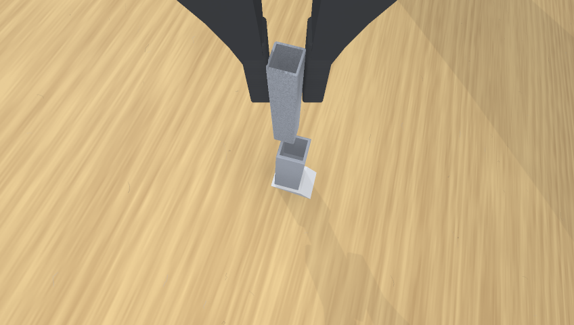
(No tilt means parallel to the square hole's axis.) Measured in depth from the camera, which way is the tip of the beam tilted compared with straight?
Away from the camera
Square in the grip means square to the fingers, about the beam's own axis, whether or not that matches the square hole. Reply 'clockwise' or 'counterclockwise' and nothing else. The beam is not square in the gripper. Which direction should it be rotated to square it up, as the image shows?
counterclockwise
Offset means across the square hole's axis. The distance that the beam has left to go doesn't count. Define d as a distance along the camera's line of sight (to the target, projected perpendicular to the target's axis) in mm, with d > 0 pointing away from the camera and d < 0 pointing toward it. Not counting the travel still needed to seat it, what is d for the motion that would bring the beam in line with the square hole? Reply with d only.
-5.6
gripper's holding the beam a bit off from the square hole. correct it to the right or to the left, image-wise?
to the right
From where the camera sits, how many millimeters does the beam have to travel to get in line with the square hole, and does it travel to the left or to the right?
4.6 mm, to the right
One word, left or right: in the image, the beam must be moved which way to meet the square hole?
right
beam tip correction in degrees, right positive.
-2
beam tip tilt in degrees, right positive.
2
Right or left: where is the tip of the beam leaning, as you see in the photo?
right
